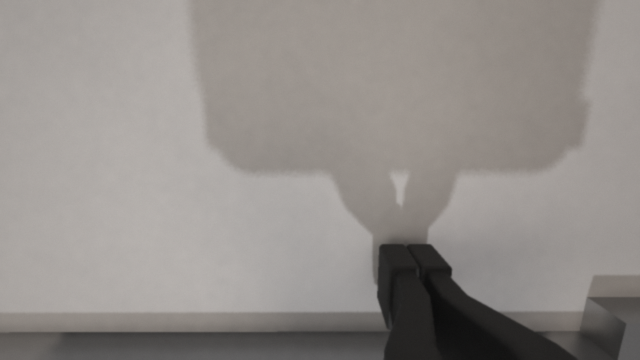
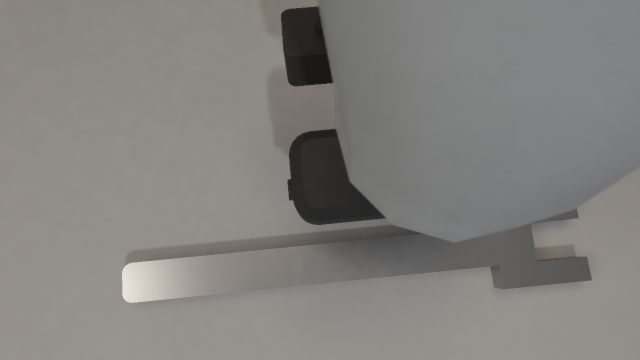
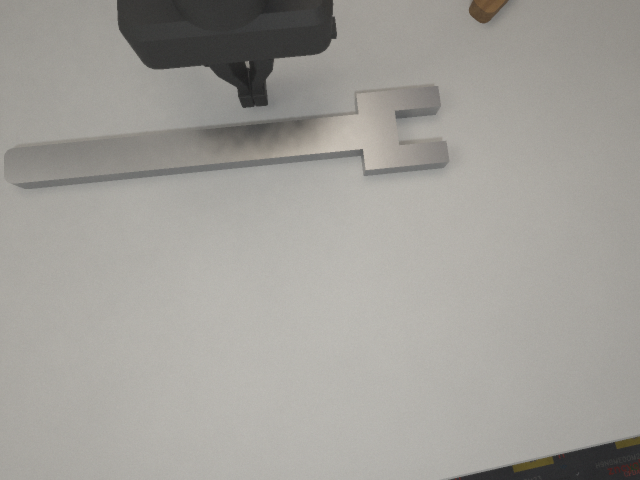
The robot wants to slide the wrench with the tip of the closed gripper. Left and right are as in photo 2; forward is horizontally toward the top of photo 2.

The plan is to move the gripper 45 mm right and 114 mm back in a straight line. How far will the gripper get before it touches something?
About 18 mm
